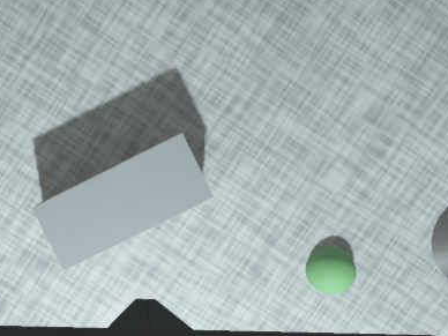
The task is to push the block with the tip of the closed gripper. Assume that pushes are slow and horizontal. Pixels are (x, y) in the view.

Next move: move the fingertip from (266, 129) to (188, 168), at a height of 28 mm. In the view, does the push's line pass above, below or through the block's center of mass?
Through it

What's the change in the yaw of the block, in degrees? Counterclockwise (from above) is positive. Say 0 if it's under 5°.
0
